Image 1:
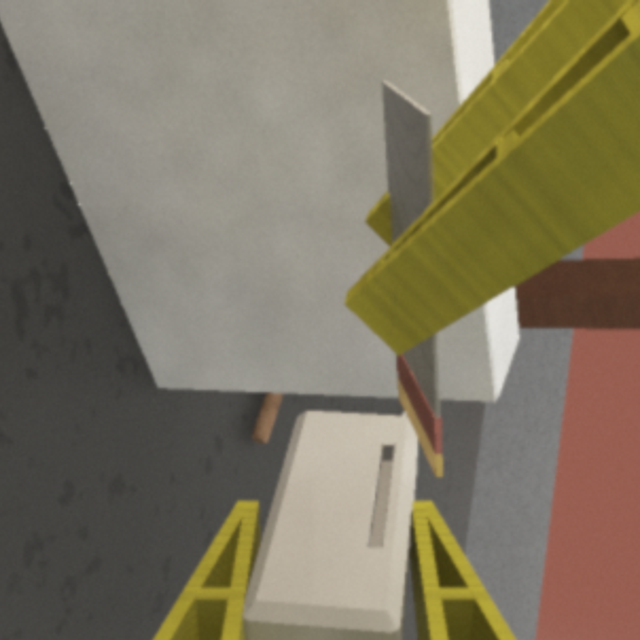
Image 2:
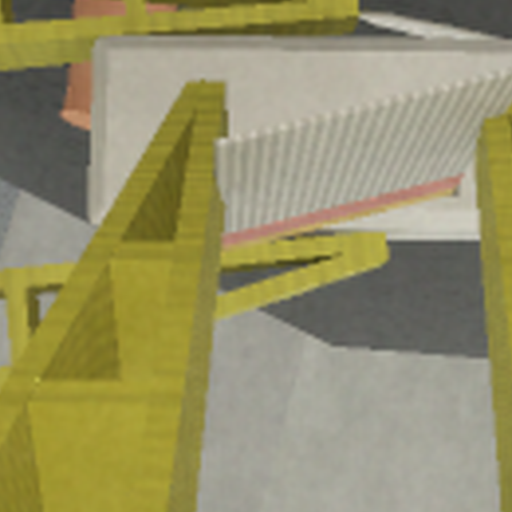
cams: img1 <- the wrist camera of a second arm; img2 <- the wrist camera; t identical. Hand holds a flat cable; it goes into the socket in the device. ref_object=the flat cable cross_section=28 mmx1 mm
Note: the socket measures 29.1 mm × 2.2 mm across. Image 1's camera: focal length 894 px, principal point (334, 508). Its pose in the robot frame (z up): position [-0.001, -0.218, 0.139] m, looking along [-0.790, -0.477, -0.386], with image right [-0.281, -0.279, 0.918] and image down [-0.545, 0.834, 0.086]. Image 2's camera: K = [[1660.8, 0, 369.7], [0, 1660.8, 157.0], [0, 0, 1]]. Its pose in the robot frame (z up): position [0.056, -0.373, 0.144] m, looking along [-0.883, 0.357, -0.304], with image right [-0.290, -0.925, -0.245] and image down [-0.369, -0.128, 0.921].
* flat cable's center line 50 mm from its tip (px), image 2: (375, 106)
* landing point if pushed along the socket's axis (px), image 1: (415, 494)
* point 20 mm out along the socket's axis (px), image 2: (337, 161)
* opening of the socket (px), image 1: (381, 491)
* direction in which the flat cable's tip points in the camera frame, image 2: [-0.09, 0.23, 0.97]
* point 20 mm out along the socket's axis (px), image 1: (384, 391)
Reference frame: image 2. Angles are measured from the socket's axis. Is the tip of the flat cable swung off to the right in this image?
No.
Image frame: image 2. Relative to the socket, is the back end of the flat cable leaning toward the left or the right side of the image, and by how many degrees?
Toward the right side, 5 degrees
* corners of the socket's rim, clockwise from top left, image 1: (382, 443), (394, 443), (381, 546), (367, 545)
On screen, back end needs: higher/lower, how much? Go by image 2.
Lower, 5°
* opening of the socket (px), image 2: (339, 184)
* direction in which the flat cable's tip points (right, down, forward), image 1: [0.09, 0.83, 0.55]
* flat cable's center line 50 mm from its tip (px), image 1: (404, 102)
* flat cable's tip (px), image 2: (334, 220)
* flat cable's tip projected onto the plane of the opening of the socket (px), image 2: (335, 231)
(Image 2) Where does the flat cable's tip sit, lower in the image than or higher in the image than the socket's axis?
lower
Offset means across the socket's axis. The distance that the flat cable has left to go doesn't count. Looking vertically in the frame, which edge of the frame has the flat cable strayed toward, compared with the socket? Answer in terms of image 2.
The bottom edge
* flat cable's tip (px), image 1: (418, 433)
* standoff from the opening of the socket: 12.8 mm
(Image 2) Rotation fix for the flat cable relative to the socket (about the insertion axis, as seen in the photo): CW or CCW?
CW
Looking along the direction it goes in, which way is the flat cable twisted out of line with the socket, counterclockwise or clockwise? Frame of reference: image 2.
It's twisted 16° counterclockwise out of line.
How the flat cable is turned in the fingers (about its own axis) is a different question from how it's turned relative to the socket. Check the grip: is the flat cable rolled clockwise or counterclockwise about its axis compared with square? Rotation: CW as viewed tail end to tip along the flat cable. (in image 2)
counterclockwise
